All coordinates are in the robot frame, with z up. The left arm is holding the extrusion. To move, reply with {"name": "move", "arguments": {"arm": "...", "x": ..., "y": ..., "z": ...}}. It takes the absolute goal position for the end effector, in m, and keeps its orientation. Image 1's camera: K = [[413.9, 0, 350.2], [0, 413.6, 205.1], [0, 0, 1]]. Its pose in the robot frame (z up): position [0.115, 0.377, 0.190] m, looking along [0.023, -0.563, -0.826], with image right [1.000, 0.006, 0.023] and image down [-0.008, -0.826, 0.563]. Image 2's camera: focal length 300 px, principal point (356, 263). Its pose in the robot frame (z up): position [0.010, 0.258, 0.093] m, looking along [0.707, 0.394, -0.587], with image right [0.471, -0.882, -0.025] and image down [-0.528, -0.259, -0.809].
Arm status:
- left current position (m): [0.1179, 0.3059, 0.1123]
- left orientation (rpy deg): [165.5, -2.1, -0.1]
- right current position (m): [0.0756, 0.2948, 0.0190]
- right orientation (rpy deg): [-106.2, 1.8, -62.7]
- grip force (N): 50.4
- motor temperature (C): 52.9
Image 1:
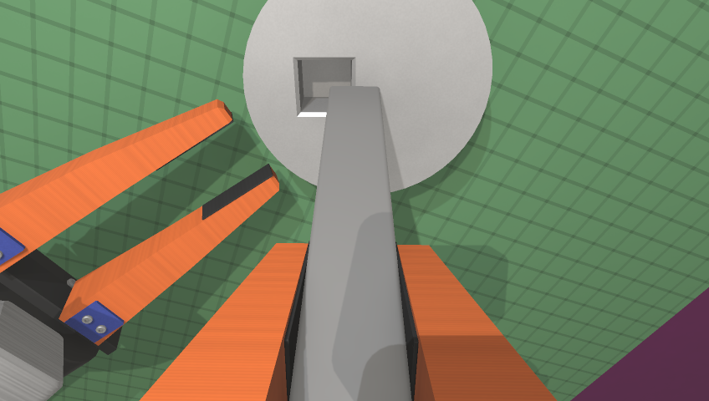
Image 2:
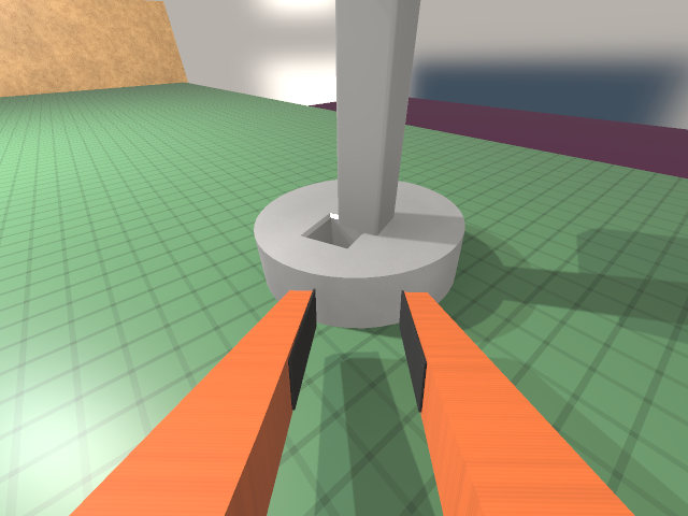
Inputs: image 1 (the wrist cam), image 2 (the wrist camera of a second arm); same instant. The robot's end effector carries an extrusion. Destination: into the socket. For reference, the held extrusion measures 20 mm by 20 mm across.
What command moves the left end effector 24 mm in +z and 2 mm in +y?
{"name": "move", "arguments": {"arm": "left", "x": 0.1179, "y": 0.3079, "z": 0.1363}}

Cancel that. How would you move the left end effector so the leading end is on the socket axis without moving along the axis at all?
{"name": "move", "arguments": {"arm": "left", "x": 0.1062, "y": 0.3143, "z": 0.1123}}
